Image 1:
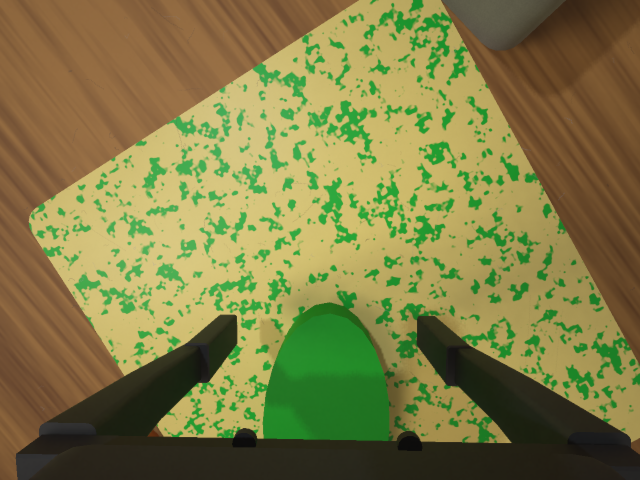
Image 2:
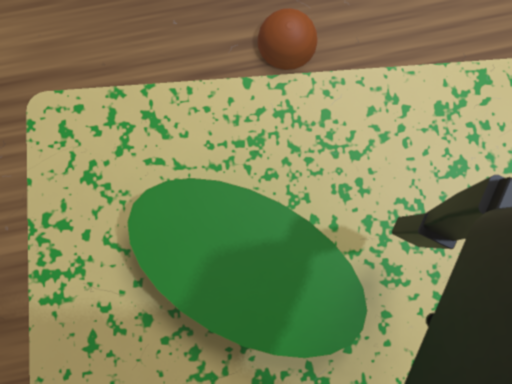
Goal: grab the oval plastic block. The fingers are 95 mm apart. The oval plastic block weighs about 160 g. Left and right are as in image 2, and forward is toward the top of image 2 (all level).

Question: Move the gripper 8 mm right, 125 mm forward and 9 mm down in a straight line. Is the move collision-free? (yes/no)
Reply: yes
